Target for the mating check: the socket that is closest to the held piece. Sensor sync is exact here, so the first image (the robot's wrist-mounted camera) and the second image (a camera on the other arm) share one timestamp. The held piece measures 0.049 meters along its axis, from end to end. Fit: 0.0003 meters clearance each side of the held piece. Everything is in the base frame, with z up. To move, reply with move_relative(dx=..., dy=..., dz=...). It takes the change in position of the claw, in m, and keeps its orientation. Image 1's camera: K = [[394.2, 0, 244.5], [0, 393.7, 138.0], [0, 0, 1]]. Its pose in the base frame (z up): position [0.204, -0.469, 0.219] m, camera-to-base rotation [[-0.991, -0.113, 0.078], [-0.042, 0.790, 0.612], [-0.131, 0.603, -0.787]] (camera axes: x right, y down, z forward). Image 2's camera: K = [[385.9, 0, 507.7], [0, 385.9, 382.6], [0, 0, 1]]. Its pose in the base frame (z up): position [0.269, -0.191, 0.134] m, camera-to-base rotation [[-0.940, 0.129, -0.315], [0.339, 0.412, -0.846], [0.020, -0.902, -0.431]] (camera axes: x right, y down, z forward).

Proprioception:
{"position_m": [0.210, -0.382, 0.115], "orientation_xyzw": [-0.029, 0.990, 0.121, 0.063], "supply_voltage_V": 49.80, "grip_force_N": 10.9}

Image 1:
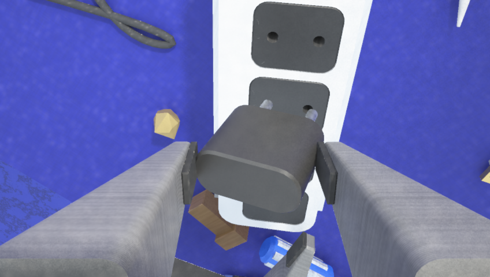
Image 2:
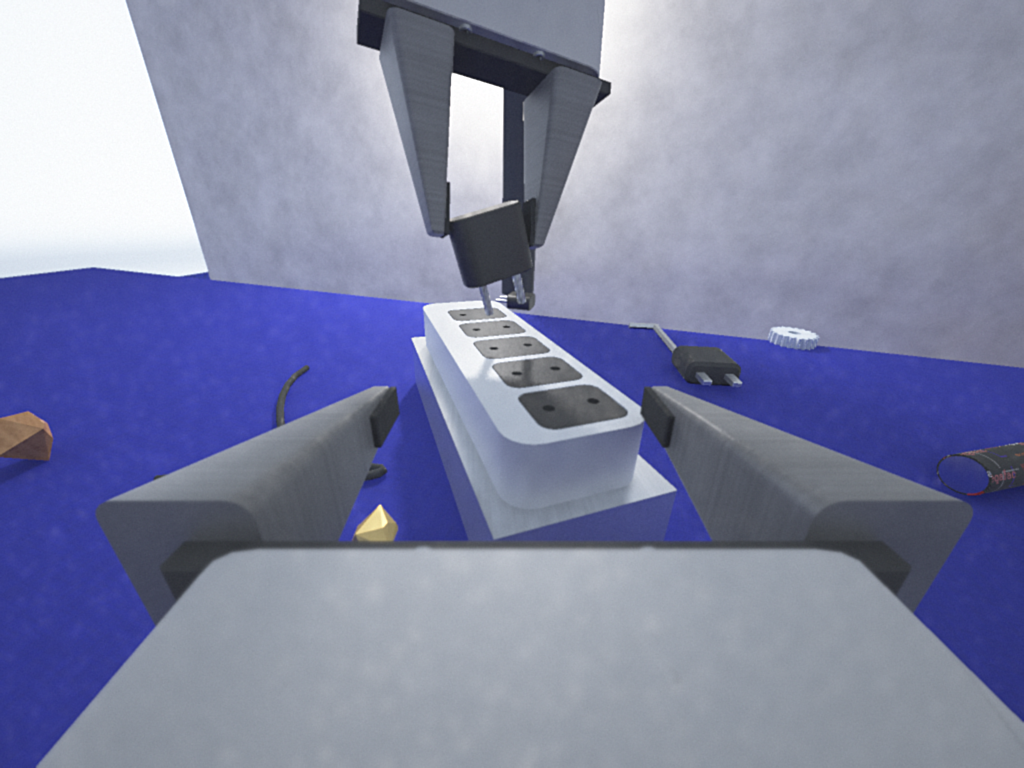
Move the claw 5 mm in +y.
move_relative(dx=0.000, dy=0.005, dz=0.000)
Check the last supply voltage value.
49.80 V
